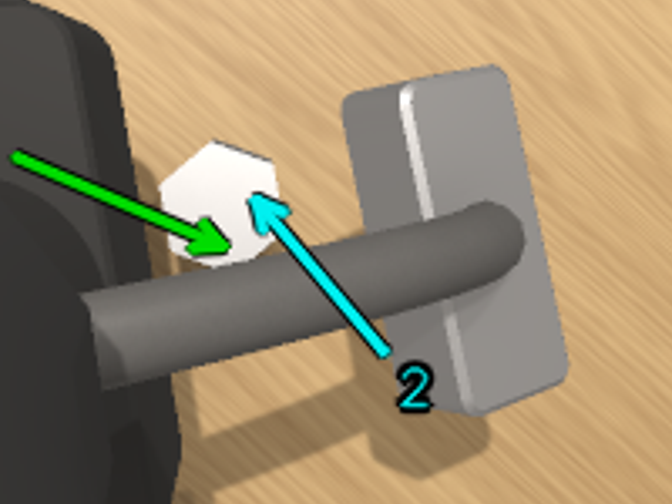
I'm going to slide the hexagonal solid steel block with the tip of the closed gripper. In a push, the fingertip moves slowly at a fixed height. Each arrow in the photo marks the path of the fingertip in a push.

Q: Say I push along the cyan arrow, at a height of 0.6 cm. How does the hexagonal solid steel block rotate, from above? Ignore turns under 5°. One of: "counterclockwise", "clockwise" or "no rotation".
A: counterclockwise
